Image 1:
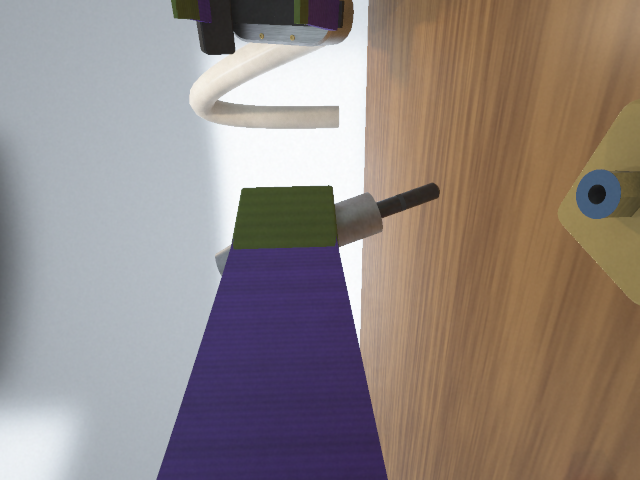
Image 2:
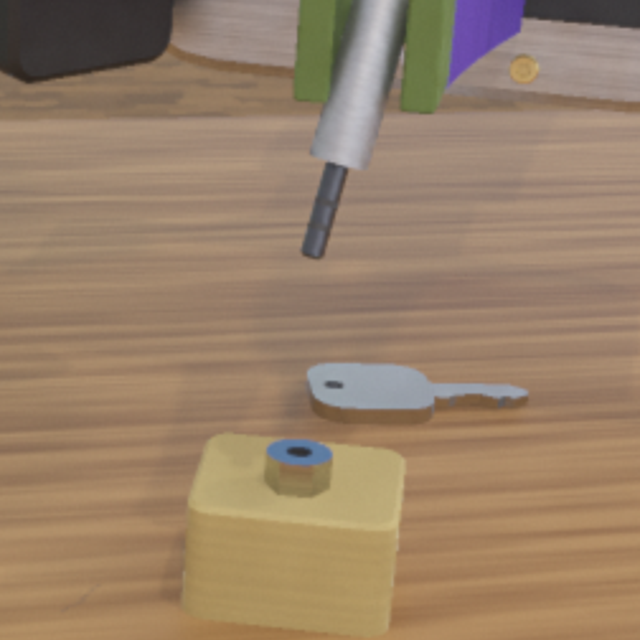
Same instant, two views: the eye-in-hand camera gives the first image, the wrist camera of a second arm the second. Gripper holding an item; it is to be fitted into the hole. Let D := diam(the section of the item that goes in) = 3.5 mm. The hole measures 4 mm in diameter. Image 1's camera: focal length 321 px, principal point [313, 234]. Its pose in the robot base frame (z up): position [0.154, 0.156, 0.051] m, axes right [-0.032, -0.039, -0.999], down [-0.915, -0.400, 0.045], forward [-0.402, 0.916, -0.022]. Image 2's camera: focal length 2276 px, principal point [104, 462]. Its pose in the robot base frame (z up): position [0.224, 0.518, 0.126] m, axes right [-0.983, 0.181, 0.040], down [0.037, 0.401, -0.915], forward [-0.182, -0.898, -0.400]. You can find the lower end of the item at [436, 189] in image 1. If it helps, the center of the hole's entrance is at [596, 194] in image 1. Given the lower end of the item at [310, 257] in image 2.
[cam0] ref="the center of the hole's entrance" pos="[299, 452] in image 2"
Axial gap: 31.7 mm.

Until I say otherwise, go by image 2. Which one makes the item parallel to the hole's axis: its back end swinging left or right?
left
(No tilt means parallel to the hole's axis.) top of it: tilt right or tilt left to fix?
left
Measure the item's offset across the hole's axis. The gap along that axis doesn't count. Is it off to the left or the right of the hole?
left
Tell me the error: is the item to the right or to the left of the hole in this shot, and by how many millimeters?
To the left, 1 millimeter
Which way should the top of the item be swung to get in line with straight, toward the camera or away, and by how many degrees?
Toward the camera, 13°
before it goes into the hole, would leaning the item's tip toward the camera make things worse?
yes
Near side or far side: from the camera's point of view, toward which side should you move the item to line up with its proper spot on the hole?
Far side
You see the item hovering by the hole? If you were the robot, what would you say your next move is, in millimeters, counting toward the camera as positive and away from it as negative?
-3 mm
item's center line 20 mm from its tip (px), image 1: [346, 222]
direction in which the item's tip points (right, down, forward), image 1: [0.94, -0.34, 0.06]
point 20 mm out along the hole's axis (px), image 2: [309, 327]
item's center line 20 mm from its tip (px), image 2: [349, 121]
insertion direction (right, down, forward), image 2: [-0.04, 0.92, 0.40]
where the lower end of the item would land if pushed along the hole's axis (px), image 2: [294, 460]
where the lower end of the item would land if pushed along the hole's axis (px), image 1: [587, 183]
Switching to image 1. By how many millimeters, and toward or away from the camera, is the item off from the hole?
2 mm away from the camera.
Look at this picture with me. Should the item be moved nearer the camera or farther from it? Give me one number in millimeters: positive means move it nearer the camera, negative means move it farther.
+2 mm
